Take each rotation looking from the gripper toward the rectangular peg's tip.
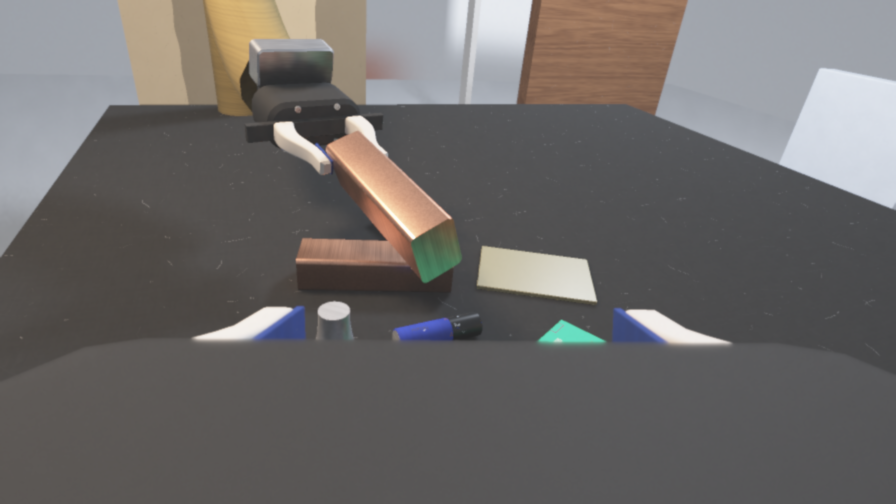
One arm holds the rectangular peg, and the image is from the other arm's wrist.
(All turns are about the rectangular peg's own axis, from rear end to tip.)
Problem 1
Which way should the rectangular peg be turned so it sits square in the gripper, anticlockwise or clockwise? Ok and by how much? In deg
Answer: 22° anticlockwise

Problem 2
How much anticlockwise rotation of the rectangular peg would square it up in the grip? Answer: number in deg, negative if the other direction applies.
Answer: 22
